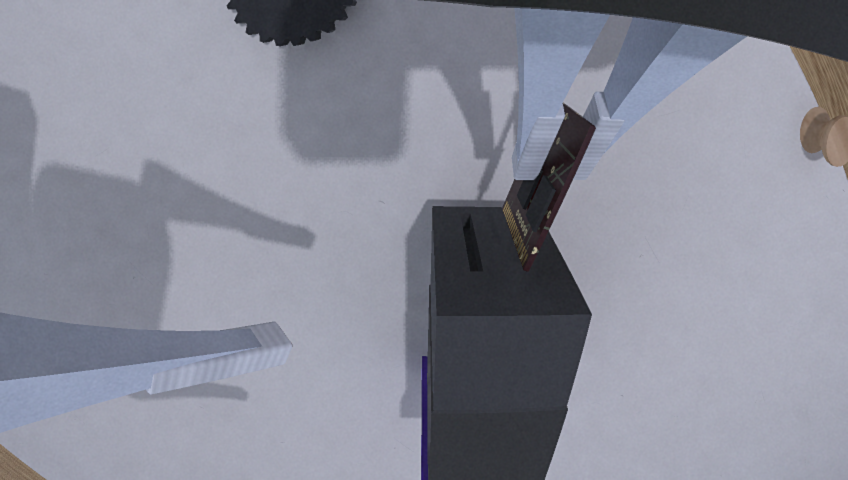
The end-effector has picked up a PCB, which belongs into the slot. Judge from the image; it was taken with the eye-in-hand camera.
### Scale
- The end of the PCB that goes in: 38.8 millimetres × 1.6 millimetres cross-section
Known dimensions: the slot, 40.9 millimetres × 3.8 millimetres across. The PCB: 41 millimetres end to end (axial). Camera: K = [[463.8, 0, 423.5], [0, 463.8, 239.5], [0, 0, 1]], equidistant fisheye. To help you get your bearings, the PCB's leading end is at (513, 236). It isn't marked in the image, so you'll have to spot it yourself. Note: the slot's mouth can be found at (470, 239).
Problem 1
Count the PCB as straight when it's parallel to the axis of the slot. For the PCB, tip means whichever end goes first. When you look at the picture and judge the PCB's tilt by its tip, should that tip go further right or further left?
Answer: The tip should go further right.
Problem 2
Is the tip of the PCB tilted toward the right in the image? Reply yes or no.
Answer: no
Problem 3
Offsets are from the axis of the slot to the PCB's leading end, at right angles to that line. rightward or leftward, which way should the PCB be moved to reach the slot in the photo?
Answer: leftward
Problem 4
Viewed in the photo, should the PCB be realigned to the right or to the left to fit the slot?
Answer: Left
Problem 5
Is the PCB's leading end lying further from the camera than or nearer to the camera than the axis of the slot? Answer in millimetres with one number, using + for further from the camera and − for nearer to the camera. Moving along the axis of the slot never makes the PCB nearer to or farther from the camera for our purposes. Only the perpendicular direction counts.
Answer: -9.4
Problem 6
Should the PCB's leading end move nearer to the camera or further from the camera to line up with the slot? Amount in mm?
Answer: further, 9.4 mm
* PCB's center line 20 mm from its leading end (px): (540, 176)
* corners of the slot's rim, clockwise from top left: (460, 213), (470, 213), (483, 271), (470, 271)
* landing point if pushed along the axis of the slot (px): (511, 256)
